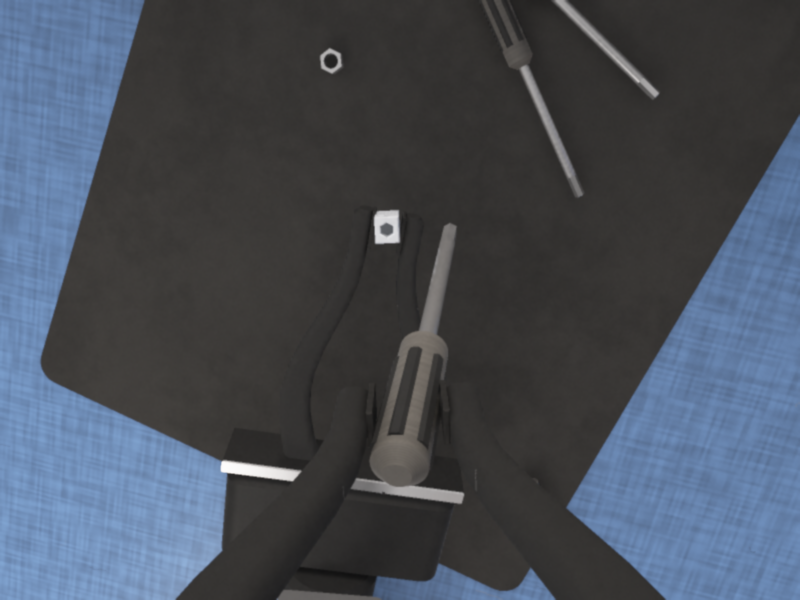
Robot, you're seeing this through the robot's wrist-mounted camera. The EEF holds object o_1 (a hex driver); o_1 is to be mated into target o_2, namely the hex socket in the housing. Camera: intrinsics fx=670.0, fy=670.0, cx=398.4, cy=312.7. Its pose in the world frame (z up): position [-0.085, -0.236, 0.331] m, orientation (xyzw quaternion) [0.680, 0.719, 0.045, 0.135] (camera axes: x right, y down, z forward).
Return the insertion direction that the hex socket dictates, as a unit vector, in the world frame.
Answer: [0.02, -0.12, -0.99]
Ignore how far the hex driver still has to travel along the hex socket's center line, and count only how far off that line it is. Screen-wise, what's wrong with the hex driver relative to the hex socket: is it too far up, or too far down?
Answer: It's too far up on the screen.
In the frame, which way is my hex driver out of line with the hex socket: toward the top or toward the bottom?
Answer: top
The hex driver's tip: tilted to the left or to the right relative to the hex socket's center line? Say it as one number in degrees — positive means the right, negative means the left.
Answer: 9
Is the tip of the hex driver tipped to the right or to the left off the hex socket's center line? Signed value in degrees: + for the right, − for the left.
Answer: 9
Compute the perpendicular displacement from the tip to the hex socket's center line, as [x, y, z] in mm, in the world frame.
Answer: [2.6, -20.4, 2.6]
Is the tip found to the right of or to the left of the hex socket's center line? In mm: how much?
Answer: Right, 20.6 mm
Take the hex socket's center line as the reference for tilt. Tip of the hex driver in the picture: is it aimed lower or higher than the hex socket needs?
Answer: higher
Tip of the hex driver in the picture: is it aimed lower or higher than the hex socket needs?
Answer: higher
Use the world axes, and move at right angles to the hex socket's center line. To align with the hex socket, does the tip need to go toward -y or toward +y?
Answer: -y
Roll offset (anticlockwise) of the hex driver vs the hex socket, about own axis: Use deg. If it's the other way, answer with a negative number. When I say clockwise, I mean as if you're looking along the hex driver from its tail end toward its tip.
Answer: 0
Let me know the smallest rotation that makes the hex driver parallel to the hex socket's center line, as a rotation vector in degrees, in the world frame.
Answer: [-8, -19, 2]
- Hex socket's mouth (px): (386, 230)
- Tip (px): (450, 229)
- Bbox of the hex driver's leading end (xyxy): [444, 223, 456, 235]
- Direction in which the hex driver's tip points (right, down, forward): [0.16, -0.53, 0.83]
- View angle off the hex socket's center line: 7°
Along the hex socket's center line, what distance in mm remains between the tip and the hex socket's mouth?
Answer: Hard to tell when looking along the axis: about 9 to 32 mm. A look from the side would settle it.
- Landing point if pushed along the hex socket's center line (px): (448, 224)
